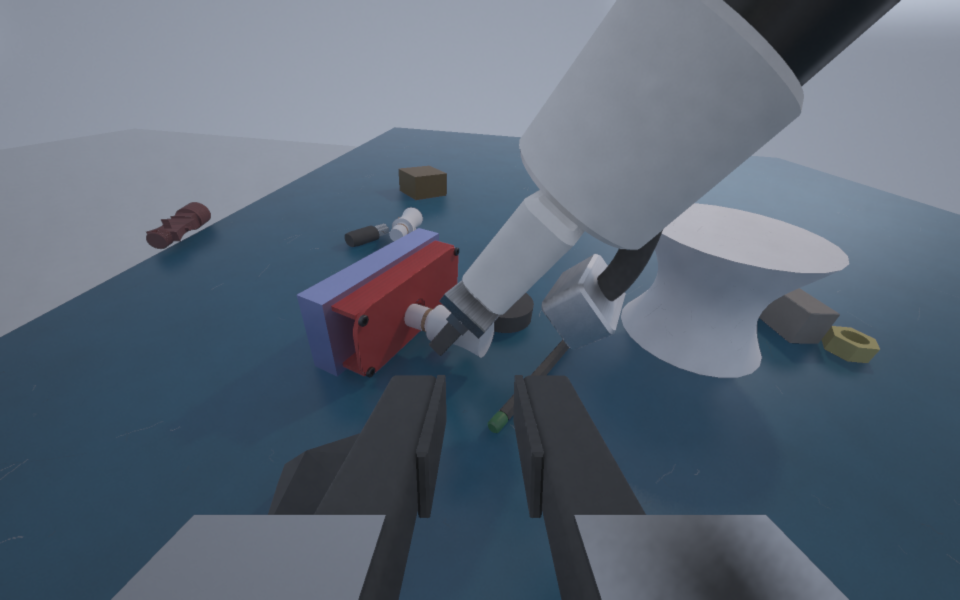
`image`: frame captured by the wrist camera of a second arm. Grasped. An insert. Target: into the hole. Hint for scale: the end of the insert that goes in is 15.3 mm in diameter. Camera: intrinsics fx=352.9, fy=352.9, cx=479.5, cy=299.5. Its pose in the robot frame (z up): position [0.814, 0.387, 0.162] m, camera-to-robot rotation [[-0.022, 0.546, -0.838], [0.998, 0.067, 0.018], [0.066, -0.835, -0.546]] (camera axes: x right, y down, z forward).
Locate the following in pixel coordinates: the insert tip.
(411, 314)
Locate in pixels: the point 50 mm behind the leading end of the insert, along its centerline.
(479, 336)
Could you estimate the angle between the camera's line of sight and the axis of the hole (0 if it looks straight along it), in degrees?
62°
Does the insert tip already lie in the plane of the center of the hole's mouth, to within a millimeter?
Yes
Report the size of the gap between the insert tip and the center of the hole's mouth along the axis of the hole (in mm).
1 mm
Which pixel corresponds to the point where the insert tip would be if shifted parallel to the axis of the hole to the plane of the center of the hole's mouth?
(410, 314)
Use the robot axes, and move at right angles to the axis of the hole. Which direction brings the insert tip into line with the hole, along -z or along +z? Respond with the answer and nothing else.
-z
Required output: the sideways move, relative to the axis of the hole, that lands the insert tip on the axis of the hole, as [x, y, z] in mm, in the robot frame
[-8.3, 3.8, -2.0]
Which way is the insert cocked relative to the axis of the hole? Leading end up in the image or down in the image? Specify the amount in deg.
Down, 2°
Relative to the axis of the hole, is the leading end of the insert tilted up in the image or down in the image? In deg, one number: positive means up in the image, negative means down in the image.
-2
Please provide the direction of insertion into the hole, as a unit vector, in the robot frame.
[-0.42, -0.91, 0.00]
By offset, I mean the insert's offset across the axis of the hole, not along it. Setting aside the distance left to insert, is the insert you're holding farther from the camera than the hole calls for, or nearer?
Nearer
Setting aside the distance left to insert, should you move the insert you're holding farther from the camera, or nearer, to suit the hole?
Farther
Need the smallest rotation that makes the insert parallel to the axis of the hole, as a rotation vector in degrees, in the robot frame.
[-2, 1, -1]
